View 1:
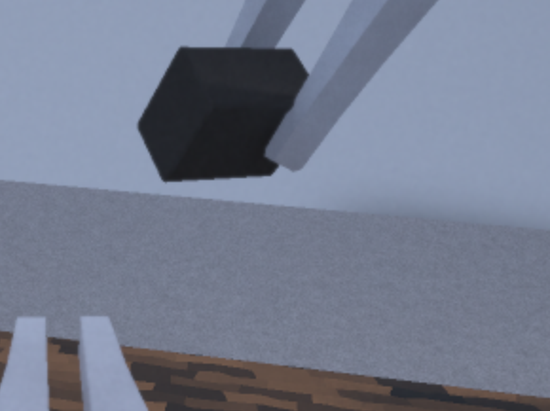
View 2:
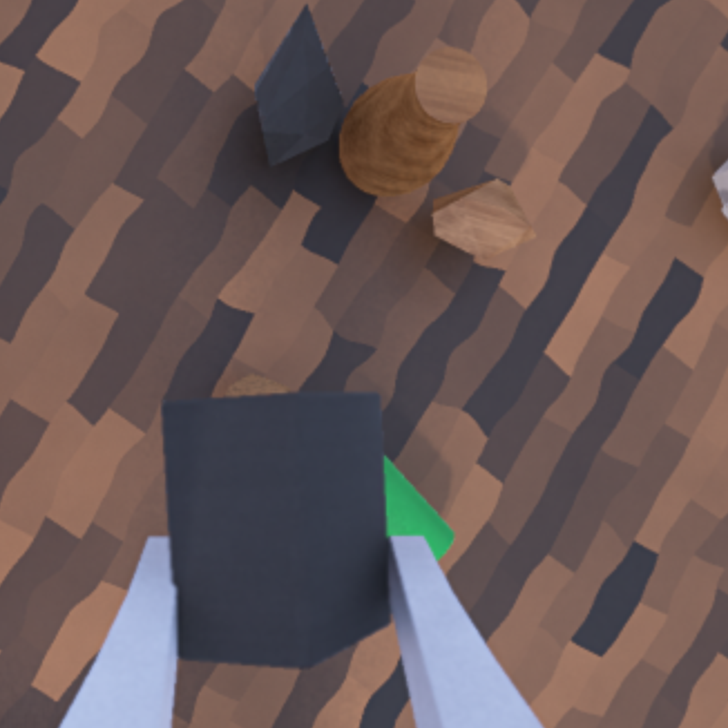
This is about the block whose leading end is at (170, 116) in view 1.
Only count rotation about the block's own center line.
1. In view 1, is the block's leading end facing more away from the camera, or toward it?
toward
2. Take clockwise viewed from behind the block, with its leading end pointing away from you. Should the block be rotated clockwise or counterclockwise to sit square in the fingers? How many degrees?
clockwise, 30°
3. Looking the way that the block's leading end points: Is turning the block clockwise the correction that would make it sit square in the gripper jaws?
yes
